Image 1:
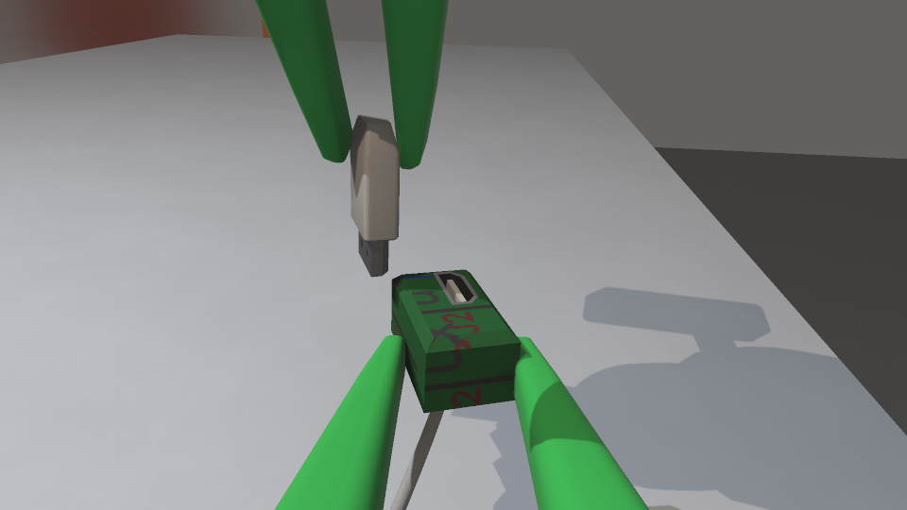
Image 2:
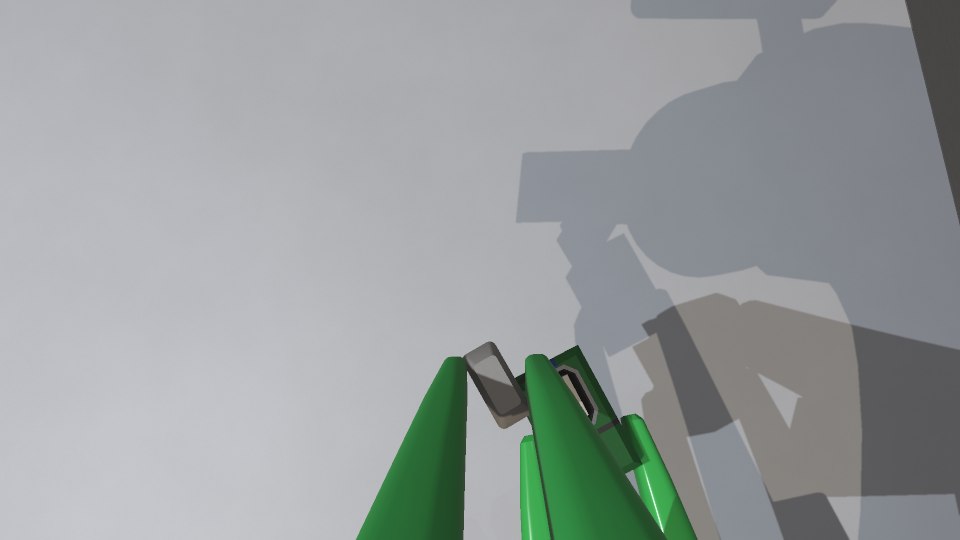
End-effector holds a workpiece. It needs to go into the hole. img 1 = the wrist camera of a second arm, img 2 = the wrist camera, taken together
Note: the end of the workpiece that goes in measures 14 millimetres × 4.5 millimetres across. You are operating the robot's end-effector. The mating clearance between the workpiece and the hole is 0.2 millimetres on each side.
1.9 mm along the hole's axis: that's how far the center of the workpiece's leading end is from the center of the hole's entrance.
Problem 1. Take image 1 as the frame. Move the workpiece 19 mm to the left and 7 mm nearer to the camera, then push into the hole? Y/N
No. That move goes the wrong way. Turn the workpiece 2° clockwise, as seen from its rear end. Move the workpiece 19 mm to the right and 7 mm nearer to the camera. Then guide it straight in.
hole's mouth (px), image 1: (456, 287)
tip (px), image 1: (374, 264)
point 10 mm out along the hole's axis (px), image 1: (458, 246)
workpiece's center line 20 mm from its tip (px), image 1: (374, 181)
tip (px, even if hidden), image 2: (494, 385)
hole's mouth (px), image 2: (575, 395)
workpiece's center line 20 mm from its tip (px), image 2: (496, 384)
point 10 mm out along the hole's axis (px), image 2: (581, 396)
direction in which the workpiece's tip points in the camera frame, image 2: [0.01, 0.17, 0.98]
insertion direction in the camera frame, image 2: [0.01, 0.17, 0.98]
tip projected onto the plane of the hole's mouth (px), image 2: (494, 385)
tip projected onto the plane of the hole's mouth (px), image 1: (374, 271)
